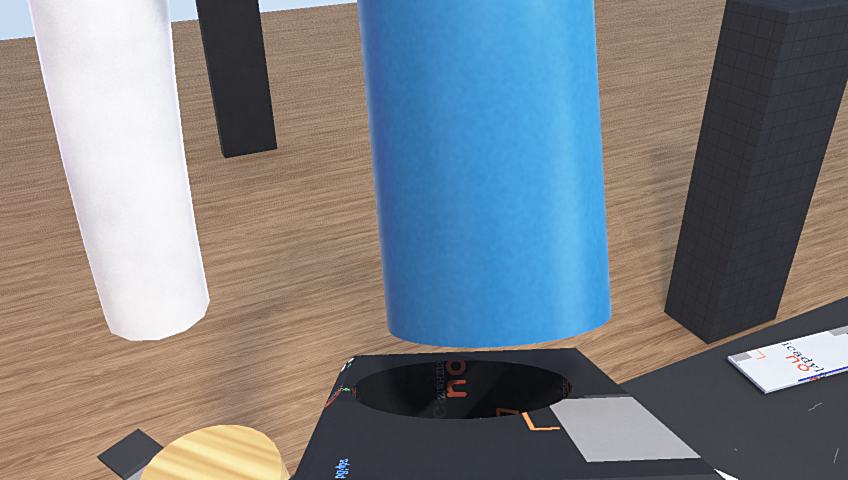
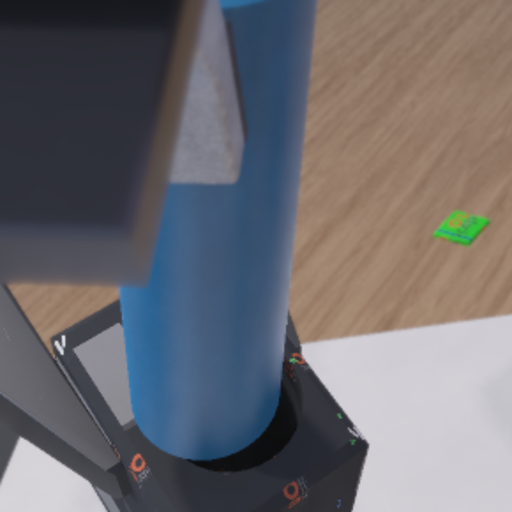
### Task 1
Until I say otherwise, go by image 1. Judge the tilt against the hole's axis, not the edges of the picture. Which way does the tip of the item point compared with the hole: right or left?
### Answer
Right
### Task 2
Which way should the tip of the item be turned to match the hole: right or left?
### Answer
Left
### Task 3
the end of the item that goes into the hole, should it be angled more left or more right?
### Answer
left
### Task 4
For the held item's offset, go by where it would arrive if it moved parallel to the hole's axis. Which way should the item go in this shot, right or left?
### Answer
It should go left.
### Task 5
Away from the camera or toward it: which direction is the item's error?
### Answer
Toward the camera.
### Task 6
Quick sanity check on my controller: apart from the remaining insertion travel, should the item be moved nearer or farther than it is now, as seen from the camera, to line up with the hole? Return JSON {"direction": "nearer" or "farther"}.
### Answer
{"direction": "farther"}
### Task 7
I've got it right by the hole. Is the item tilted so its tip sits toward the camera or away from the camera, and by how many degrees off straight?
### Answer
Tip away from the camera, 4°
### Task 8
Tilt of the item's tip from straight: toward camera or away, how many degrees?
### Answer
Away, 4°
